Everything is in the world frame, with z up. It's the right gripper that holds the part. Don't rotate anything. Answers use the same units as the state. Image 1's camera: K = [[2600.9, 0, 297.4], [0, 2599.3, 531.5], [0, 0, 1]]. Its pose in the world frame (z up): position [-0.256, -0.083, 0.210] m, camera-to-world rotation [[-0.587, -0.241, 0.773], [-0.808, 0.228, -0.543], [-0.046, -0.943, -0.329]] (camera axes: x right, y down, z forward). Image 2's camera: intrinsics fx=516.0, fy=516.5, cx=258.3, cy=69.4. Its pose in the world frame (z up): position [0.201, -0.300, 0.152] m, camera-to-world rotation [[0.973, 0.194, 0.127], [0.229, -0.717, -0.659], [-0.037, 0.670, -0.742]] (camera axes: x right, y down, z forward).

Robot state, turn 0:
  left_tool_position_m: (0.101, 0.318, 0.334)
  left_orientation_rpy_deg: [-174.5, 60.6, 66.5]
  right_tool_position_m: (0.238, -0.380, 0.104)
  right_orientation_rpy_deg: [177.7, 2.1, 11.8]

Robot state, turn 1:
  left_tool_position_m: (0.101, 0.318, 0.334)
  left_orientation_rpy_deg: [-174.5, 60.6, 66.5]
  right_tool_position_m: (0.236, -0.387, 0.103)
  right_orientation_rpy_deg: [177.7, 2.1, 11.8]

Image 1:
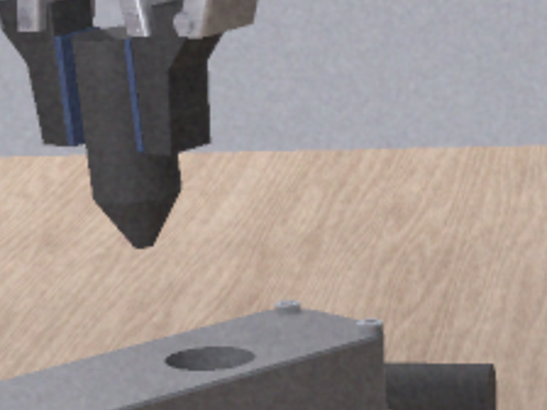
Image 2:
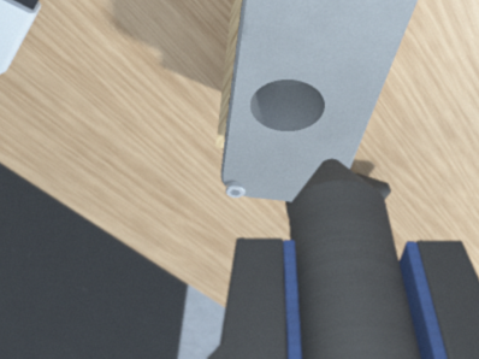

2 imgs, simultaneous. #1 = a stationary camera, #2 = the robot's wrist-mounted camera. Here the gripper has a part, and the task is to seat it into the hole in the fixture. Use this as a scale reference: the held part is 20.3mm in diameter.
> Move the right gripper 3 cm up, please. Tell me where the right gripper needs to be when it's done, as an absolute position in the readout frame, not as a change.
(0.236, -0.387, 0.133)
